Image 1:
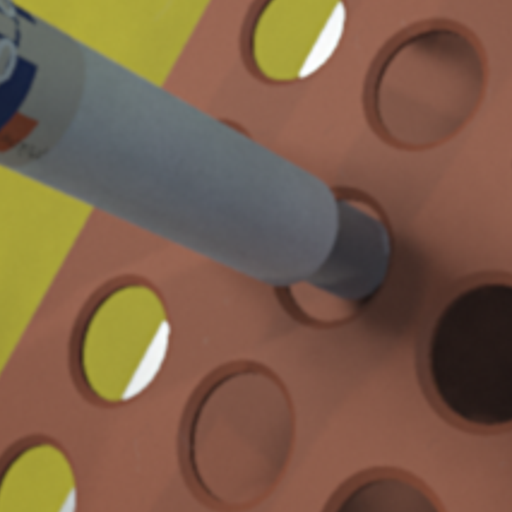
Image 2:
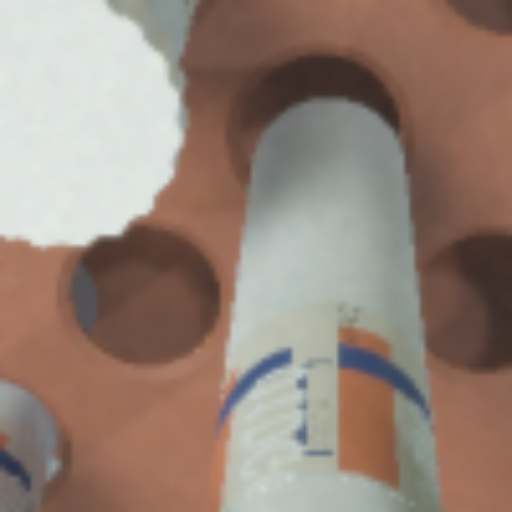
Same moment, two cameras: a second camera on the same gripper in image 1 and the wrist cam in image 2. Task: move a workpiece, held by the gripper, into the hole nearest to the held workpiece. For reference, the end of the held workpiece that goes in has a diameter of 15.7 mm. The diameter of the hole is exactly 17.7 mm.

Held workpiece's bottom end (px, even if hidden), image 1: [292, 230]
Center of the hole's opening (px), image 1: [330, 256]
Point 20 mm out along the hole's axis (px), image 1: [249, 215]
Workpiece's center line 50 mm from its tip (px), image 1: [37, 100]
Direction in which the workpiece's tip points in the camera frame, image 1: [0.59, 0.41, 0.70]
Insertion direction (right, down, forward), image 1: [0.59, 0.41, 0.70]
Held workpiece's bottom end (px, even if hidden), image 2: [328, 170]
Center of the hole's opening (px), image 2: [320, 137]
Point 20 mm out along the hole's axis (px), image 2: [318, 203]
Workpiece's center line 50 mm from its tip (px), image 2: [325, 391]
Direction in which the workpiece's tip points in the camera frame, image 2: [0.04, -0.52, 0.85]
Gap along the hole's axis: 11.1 mm
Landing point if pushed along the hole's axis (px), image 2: [328, 136]
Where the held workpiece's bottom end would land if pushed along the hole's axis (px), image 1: [336, 252]
